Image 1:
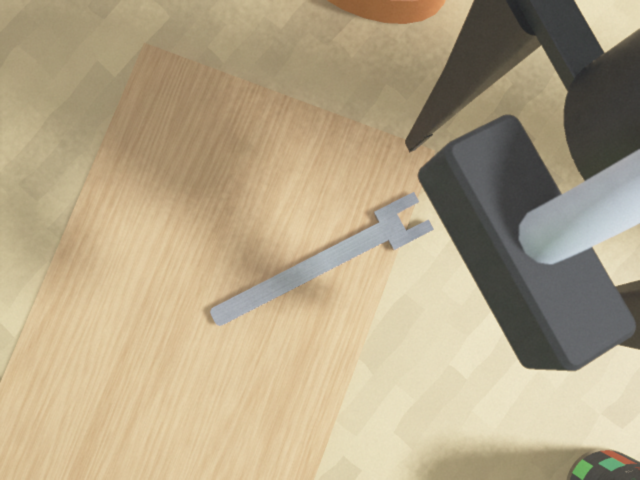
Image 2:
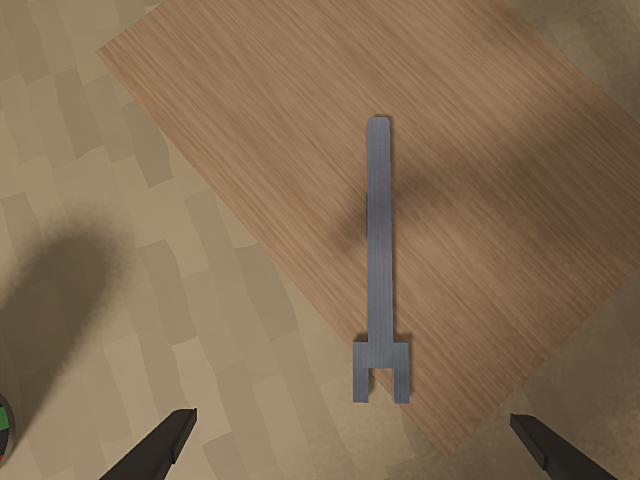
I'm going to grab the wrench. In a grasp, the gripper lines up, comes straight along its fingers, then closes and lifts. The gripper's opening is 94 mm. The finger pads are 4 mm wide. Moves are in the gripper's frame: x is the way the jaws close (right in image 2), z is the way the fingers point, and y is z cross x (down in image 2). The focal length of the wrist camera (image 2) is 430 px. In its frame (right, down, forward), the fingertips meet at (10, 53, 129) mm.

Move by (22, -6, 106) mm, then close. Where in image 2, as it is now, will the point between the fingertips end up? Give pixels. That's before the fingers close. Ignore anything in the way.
(380, 296)

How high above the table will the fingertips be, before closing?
6 mm

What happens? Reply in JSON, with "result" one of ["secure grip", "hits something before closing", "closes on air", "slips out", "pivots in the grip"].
{"result": "secure grip"}
